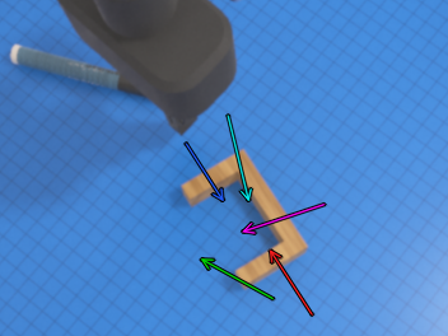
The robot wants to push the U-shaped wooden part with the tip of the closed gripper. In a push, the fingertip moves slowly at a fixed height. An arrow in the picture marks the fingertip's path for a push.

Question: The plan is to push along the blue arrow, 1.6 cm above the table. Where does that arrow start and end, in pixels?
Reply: From (186, 143) to (222, 200)

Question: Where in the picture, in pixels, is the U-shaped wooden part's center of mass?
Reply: (252, 214)

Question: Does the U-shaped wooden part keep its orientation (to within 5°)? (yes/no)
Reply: no
